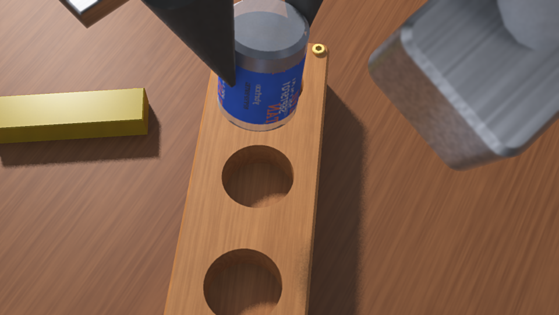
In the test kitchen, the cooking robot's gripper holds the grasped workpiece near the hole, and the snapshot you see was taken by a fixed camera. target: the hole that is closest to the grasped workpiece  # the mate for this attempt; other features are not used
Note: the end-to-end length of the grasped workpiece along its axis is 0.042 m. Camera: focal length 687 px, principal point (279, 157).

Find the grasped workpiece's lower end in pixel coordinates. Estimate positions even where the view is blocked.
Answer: (257, 103)
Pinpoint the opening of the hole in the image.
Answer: (257, 175)
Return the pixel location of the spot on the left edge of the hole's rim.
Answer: (221, 178)
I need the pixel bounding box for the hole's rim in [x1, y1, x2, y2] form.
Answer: [221, 144, 293, 207]
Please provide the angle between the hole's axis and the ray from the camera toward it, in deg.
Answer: 30°
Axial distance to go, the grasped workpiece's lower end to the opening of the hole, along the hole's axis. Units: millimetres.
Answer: 45.1 mm
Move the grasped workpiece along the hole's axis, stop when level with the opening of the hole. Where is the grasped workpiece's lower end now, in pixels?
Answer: (261, 163)
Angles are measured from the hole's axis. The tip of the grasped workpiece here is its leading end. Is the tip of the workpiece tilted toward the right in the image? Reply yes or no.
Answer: no
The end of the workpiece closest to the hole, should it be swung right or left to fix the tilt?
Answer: It should be swung right.
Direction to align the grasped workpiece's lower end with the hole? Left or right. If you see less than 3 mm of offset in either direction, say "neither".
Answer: neither
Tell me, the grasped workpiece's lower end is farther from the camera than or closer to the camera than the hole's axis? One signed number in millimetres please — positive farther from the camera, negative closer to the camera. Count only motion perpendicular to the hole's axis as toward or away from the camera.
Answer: 6.3
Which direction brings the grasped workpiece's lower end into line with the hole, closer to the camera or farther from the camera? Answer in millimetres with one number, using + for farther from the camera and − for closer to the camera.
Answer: -6.3
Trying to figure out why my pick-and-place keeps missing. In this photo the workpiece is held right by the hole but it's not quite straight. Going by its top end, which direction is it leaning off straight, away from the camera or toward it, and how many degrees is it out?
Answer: Away from the camera, 5°
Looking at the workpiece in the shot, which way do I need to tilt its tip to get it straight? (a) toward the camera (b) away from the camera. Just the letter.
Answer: b
